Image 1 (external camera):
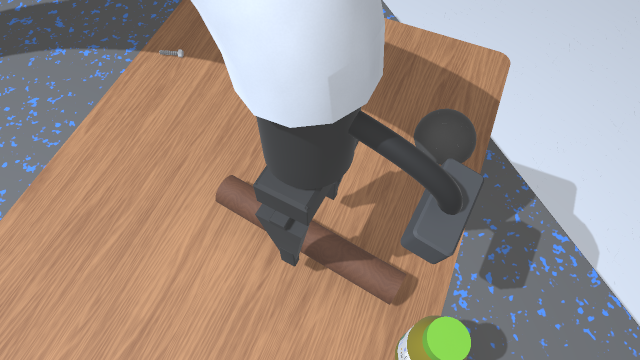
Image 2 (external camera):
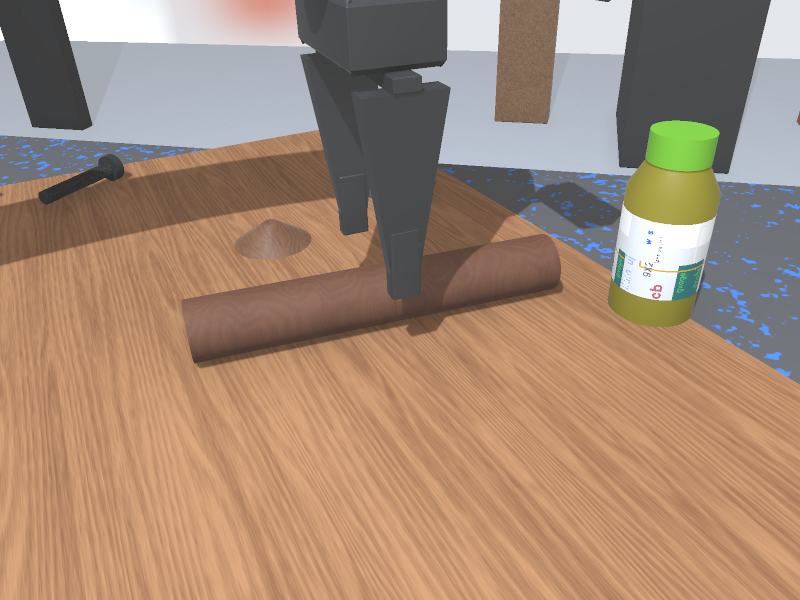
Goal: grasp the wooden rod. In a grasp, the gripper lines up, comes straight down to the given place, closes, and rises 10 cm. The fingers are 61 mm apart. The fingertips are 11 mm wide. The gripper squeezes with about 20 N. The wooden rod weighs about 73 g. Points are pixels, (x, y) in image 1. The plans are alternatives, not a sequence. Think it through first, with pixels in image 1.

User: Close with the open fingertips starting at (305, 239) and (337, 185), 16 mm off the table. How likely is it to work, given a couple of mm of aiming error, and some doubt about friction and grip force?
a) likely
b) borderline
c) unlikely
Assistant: Way in: a finger hits the wooden rod at (310, 238).
Answer: c

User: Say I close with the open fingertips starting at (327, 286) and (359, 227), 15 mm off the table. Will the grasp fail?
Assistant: Way in: clear.
The fingers overlap it by 15 mm from their tips.
Width at the pads: 29 mm
Once gripped, the pads press on it about 5° from head-on.
Weight: about 73 g
Center of mass: (307, 236), 37 mm horizontally from the middle of where it's gripped
The pads can hold that.
Answer: No.
